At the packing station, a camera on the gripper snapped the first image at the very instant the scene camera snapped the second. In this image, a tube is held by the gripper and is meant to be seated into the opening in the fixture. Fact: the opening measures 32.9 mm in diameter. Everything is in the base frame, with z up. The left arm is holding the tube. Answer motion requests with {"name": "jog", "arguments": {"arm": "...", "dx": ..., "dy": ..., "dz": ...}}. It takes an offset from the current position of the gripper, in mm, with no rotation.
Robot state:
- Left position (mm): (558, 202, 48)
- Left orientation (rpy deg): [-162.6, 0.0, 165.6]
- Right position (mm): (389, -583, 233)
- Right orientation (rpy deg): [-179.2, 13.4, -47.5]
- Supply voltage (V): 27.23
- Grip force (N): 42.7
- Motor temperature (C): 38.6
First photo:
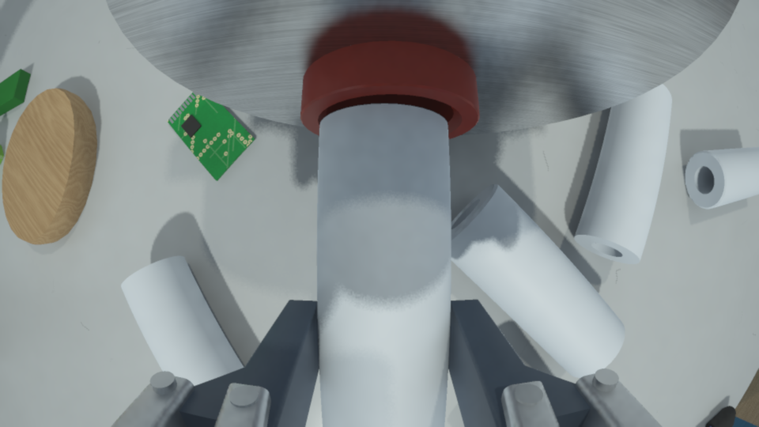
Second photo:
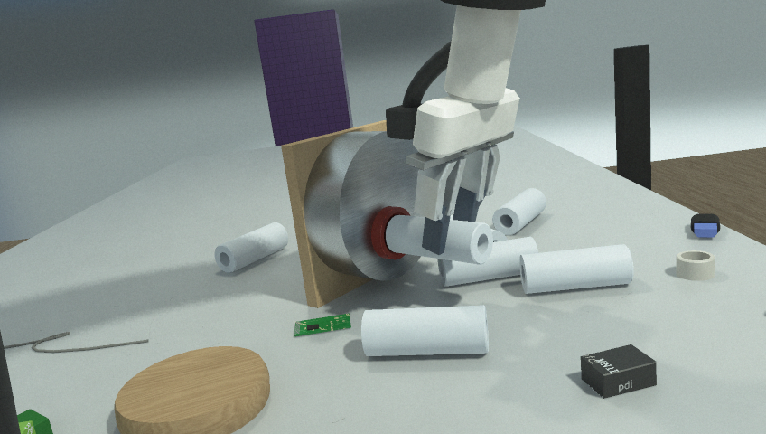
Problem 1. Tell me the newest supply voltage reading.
27.23 V
